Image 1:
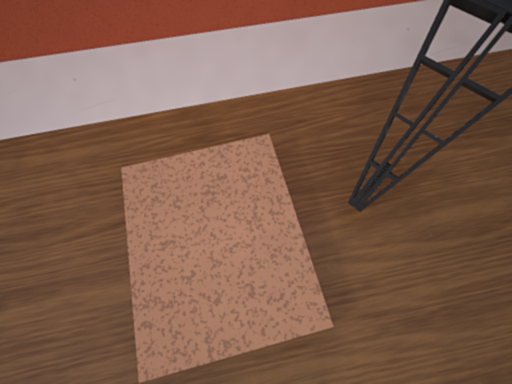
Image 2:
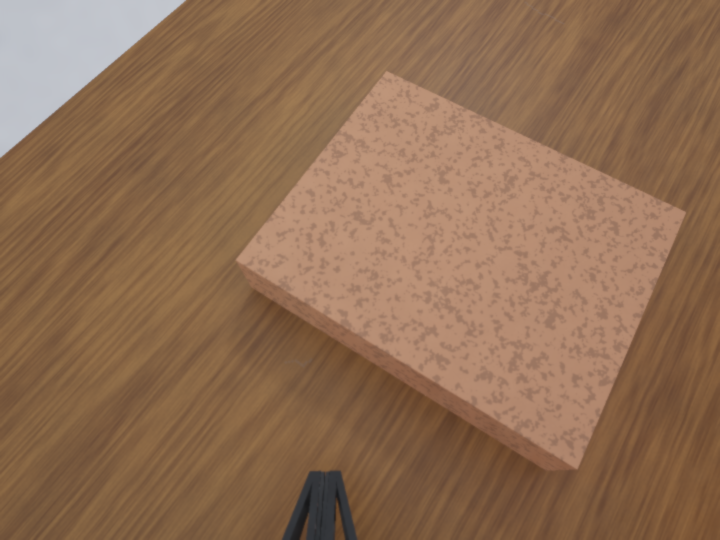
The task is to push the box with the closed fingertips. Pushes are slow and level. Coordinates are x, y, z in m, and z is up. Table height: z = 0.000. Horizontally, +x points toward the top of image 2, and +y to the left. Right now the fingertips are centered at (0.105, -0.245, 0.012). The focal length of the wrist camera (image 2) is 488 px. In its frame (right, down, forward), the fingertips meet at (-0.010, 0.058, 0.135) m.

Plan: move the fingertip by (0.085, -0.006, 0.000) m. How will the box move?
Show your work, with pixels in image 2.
The push goes from (325, 478) to (349, 209).
In image 2, it goes mostly up.
The center of mass is at (458, 251).
The push's line passes left of the center of mass.
Pushing up, left of the center of mass, turns it clockwise.
Answer: It slides, and turns clockwise by about 30° (seen from above).
